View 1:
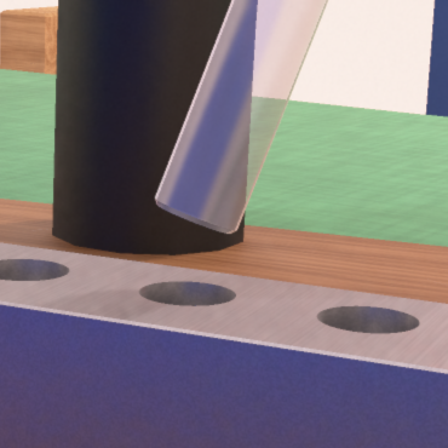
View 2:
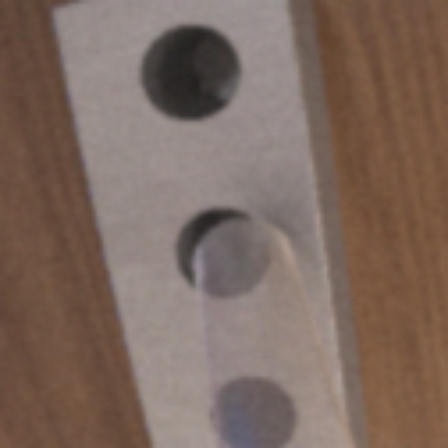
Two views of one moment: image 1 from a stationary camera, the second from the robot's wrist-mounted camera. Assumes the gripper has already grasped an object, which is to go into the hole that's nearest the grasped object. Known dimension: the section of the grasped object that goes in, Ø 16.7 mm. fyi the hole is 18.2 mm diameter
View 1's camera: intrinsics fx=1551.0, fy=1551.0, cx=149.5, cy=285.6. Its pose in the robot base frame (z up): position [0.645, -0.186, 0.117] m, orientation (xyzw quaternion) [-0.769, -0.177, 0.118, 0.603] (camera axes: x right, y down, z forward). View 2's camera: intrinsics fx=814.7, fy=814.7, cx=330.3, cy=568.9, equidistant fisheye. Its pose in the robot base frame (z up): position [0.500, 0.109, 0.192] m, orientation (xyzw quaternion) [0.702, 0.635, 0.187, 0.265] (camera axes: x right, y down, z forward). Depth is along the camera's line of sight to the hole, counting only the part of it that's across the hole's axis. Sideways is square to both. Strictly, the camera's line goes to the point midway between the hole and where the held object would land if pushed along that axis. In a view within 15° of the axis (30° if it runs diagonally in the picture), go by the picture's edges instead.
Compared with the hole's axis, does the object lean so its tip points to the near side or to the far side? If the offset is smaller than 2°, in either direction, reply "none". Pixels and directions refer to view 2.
near side
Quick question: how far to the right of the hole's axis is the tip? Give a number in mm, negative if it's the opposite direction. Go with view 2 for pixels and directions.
3.4
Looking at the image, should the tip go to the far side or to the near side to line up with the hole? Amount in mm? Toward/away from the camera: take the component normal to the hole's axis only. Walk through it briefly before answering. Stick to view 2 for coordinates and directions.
View 2: tip at (242, 258), hole at (222, 253)
View 1: tip at (194, 219), hole at (187, 293)
Let g be the gap along the axis, d the offset away from view 2's camera, and s the offset to the right in view 2
s ≈ 3.4 mm
In view 2 it looks -1.2 mm out along the axis: 0.33 g + 0.94 d - 0.03 s = -1.2
In view 1 it looks 14.1 mm out along the axis: 0.97 g - 0.23 d + 0.11 s = 14.1
Solving: g = 12.8 mm, d = -5.7 mm
Answer: far side, 5.7 mm
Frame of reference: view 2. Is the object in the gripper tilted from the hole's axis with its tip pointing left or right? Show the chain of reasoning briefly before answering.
Tip at (242, 258)
30 mm back along its center line: (264, 358)
If it were straight, that would be at (205, 317)
The difference has a component of 72.9 px right
At about 7.06 px/mm, that's 72.9 / 7.06 = 10.3 mm
Its rear end leans asin(10.3 / 30) = 20° that way, so its tip points left
Answer: left
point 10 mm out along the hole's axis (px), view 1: (189, 241)
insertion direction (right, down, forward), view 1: [-0.03, 0.97, 0.25]
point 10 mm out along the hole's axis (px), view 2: (211, 268)
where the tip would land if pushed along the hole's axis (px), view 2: (254, 239)
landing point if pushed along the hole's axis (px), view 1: (191, 284)
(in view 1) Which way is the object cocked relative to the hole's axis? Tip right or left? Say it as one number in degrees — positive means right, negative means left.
-19
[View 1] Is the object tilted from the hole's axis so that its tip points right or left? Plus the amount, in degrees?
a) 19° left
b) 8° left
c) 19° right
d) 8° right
a
